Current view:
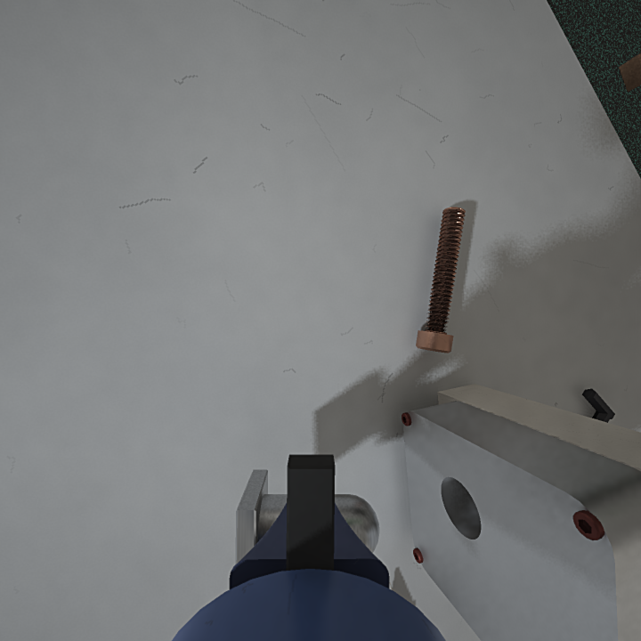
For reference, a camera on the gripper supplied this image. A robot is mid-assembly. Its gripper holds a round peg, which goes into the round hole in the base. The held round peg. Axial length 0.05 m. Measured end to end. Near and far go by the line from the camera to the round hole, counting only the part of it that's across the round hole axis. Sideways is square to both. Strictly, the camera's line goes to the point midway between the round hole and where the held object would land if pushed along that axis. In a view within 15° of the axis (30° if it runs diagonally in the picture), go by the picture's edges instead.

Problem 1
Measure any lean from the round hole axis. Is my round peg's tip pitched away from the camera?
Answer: No.
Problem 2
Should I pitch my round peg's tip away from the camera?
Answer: Yes.
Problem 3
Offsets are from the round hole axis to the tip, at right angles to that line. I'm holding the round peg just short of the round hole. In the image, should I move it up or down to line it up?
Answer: down
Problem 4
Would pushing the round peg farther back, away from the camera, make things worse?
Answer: No
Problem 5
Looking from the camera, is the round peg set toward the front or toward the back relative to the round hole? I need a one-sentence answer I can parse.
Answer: It is set toward the front.
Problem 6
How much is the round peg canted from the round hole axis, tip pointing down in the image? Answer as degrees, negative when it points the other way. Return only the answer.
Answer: 15.7
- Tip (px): (378, 527)
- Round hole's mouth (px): (459, 507)
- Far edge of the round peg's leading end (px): (377, 528)
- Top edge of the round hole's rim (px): (445, 477)
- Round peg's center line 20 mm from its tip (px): (324, 527)
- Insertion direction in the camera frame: [0.95, -0.12, 0.30]
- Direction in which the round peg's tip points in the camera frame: [1.00, 0.01, 0.02]
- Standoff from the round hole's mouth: 0.041 m
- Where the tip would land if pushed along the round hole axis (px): (467, 496)
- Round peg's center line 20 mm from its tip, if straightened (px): (327, 544)
